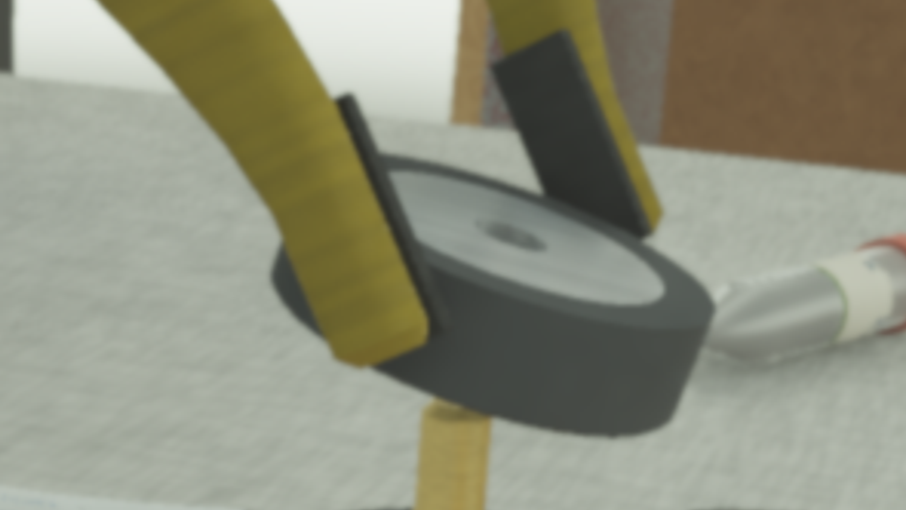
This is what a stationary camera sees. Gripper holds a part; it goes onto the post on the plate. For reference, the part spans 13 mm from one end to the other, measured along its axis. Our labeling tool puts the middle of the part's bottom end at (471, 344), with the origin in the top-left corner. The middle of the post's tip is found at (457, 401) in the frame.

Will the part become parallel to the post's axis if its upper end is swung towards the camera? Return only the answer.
No

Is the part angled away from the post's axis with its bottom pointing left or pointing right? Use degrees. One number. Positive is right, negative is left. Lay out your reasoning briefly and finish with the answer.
Bottom at (471, 344)
10 mm back along its center line: (501, 263)
If it were straight, that would be at (478, 258)
The difference has a component of 23.0 px right
At about 8.91 px/mm, that's 23.0 / 8.91 = 2.6 mm
Its upper end leans asin(2.6 / 10) = 15° that way, so its bottom points left
So: -15
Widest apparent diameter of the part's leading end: 428 px
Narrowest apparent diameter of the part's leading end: 122 px
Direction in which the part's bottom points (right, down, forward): [-0.31, 0.88, 0.37]
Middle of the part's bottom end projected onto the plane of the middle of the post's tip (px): (467, 405)
